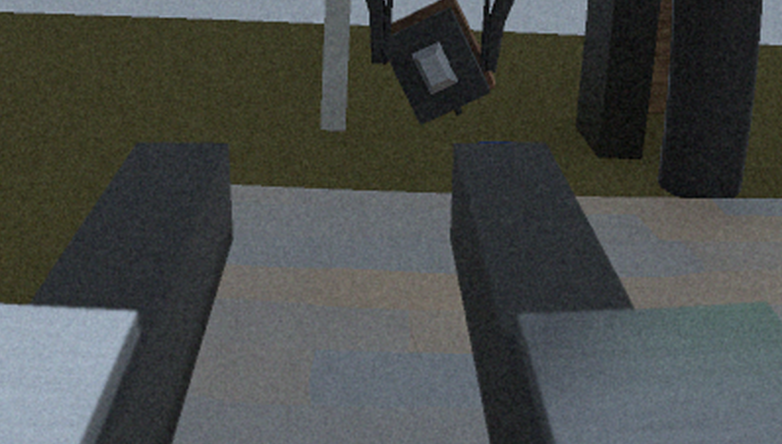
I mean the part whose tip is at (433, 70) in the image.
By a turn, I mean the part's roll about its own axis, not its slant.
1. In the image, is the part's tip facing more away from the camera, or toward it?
toward
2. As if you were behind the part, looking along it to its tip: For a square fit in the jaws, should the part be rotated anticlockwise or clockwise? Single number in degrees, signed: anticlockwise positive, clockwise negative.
30
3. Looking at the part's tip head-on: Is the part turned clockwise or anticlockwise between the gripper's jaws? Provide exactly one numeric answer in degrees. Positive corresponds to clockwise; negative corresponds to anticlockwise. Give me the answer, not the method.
-30
